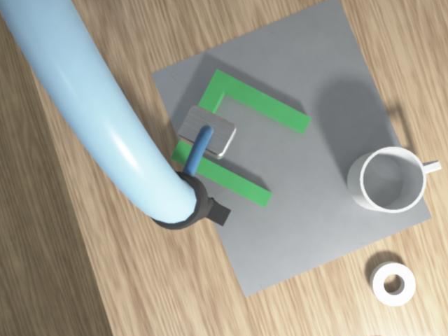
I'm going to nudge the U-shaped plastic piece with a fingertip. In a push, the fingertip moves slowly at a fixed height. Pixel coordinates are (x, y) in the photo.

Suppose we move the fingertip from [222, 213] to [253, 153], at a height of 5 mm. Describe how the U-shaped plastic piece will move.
It slides, and turns counterclockwise by about 20° (seen from above).
